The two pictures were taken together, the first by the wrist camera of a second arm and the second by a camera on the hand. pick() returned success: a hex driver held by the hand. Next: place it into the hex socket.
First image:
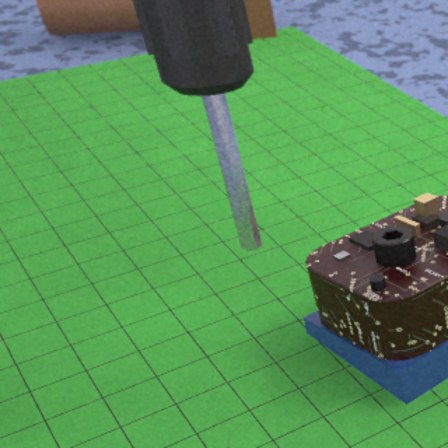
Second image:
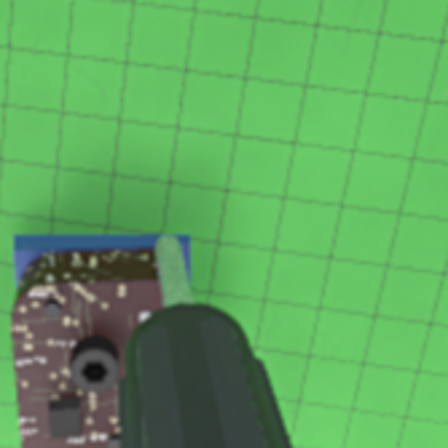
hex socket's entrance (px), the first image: (392, 234)
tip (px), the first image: (252, 247)
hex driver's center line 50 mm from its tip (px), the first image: (208, 74)
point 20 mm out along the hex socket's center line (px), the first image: (381, 175)
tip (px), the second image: (167, 245)
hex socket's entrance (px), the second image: (94, 372)
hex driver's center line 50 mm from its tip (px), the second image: (187, 359)
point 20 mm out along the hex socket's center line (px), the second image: (93, 417)
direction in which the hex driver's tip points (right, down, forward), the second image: [-0.02, -0.35, 0.94]
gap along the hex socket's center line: 5 mm
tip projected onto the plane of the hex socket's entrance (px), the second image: (165, 237)
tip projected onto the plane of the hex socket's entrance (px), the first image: (256, 262)

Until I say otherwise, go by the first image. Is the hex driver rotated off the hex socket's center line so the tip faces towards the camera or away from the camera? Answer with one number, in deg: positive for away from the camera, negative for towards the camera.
-1.1

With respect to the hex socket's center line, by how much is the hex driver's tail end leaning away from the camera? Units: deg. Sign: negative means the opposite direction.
1.1

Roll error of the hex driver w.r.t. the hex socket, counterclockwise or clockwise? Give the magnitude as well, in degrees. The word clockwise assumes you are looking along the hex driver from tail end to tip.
Unclear from this view: probably between 3.0° clockwise and 24.0° counterclockwise. I'd look again from closer, or from another side.

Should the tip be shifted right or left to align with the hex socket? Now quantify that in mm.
right, 41 mm

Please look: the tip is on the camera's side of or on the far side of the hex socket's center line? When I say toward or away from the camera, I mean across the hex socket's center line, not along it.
camera's side

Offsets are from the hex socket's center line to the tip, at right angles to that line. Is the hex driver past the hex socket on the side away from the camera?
No

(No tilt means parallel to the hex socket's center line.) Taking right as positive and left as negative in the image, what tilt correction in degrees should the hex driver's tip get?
1.8°

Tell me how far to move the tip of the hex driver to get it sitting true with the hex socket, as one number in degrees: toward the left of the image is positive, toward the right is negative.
-1.8°
